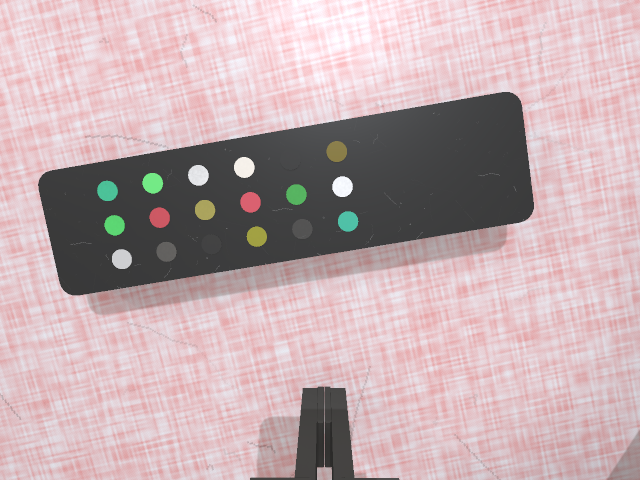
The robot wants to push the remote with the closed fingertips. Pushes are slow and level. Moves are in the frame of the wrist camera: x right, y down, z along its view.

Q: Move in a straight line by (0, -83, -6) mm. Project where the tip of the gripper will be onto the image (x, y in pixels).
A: (323, 192)

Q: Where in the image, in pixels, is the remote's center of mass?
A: (287, 197)

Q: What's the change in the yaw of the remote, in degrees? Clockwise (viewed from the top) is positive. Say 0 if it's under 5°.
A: -18

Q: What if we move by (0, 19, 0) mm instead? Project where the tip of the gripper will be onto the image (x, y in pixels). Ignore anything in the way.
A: (324, 455)
